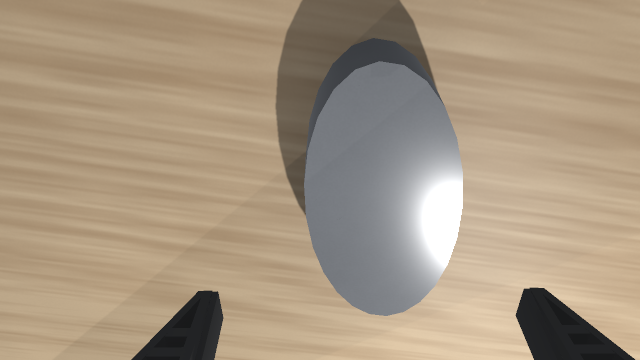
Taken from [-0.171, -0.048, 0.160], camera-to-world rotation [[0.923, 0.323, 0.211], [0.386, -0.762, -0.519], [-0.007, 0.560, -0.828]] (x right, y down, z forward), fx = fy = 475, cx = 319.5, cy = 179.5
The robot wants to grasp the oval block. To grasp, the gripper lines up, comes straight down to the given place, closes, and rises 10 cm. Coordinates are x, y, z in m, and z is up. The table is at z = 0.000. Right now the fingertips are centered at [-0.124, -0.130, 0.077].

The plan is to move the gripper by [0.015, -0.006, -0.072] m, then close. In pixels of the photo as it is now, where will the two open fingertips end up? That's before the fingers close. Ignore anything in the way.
[285, 182] and [479, 179]

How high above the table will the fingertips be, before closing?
0.006 m

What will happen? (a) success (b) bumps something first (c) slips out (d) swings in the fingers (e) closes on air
a

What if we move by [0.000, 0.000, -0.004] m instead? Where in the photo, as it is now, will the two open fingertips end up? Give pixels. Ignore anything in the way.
[224, 291] and [513, 288]
